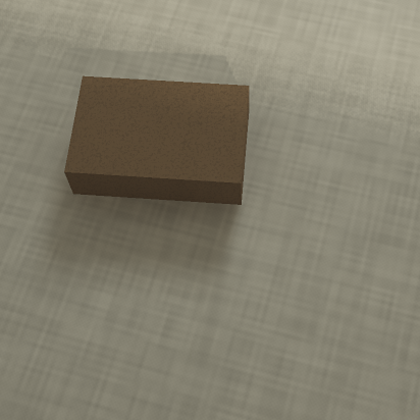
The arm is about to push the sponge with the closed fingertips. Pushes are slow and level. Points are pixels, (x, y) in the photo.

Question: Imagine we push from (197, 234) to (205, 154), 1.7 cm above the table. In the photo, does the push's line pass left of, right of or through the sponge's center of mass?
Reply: Right of it

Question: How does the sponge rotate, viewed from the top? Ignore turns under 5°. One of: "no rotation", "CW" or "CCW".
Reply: CCW
